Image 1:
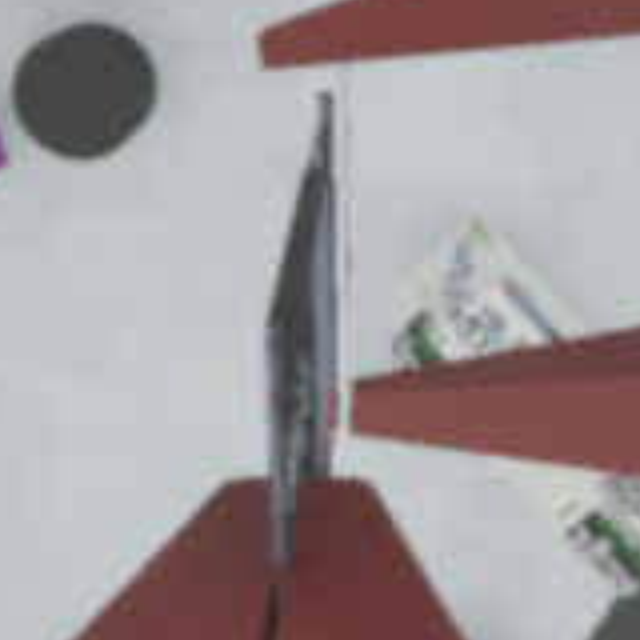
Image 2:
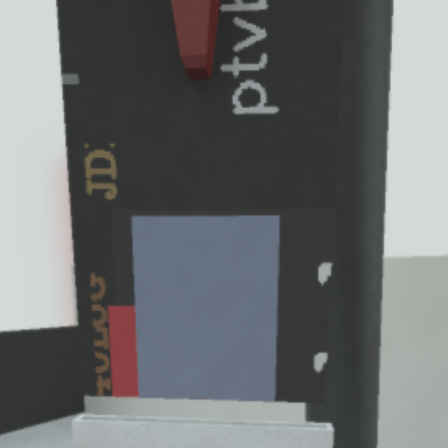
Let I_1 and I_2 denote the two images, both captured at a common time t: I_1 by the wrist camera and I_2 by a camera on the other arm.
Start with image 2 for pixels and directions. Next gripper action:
It's lined up and straight, so slide it straight in.
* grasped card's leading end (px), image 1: [327, 279]
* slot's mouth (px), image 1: [328, 267]
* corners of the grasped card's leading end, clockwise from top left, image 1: [320, 112], [326, 112], [333, 433], [327, 433]
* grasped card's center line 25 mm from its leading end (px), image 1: [318, 344]
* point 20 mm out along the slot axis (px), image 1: [322, 315]
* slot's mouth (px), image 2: [201, 422]
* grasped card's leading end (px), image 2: [201, 399]
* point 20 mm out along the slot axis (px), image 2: [200, 333]
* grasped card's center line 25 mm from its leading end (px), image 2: [199, 284]
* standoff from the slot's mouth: 5.3 mm
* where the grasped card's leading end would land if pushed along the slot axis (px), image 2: [201, 422]
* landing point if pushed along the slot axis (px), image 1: [328, 267]
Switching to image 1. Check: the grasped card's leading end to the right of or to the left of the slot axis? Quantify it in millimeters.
0.0 mm
